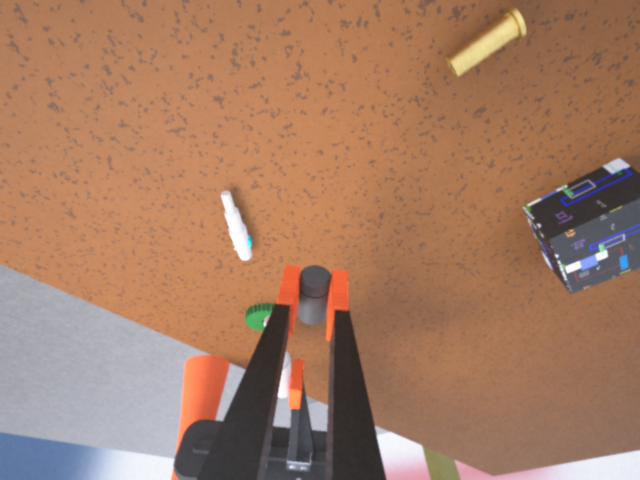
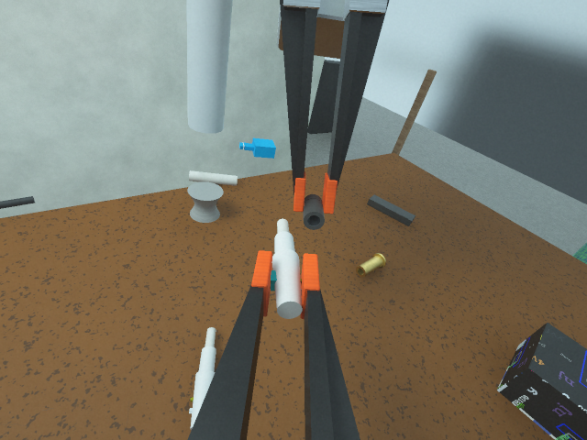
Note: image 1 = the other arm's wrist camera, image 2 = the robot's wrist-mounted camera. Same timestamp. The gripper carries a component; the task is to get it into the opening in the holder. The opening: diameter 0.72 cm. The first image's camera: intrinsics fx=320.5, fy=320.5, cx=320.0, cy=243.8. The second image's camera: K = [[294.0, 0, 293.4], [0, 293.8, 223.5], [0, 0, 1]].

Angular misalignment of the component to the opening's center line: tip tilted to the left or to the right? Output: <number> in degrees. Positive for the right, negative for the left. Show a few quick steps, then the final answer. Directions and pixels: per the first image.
Tip at x=270, y=320
50 mm back along its center line: x=281, y=376
If it were straight, that would be at x=272, y=376
The difference has a component of 8.8 px to the right
At about 1.82 px/mm, that's 8.8 / 1.82 = 4.8 mm
Its back end leans asin(4.8 / 50) = 6° that way, so its tip points to the left
Final answer: -6
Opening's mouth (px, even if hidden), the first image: x=311, y=312
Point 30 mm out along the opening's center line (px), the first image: x=308, y=350
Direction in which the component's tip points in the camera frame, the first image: [-0.02, -0.78, -0.63]
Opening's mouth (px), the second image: x=313, y=220
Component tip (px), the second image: x=282, y=223
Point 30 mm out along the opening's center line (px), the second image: x=316, y=251
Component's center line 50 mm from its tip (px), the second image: x=287, y=284
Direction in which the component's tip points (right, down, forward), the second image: [-0.07, -0.53, 0.85]
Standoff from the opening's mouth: 6.8 mm
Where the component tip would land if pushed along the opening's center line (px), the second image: x=283, y=217
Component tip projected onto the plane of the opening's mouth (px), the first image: x=270, y=310
